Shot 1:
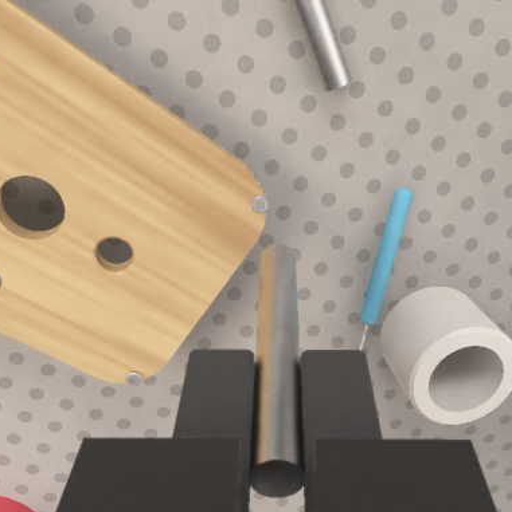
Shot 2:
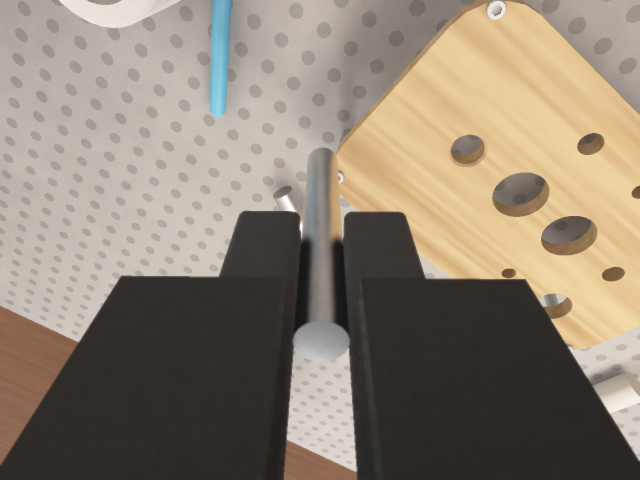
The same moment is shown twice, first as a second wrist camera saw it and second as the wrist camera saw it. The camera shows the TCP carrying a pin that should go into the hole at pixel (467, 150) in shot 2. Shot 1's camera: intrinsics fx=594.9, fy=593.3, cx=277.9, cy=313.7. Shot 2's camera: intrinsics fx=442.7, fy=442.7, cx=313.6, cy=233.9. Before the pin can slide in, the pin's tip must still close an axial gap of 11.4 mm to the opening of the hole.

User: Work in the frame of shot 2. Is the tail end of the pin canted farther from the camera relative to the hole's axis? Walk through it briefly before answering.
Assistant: If it were straight, the pin would be seen about 30° from end-on
It's seen about 23° from end-on
Its tail end leans 30 - 23 = 7° closer to the camera, so its tip points farther from the camera
Answer: no
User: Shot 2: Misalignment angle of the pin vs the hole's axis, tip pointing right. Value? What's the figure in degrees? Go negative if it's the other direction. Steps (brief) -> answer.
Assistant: Tip at [322, 161]
50 mm back along its center line: [321, 263]
If it were straight, that would be at [281, 281]
The difference has a component of 40.7 px right
At about 4.98 px/mm, that's 40.7 / 4.98 = 8.2 mm
Its tail end leans asin(8.2 / 50) = 9° that way, so its tip points left
Answer: -9
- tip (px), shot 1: [278, 258]
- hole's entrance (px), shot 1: [114, 256]
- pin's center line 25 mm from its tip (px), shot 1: [278, 313]
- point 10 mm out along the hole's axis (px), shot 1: [110, 271]
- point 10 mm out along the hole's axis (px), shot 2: [471, 167]
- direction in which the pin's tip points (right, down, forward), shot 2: [0.02, -0.53, 0.85]
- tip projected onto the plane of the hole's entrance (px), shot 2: [328, 144]
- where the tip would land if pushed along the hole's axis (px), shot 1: [271, 243]
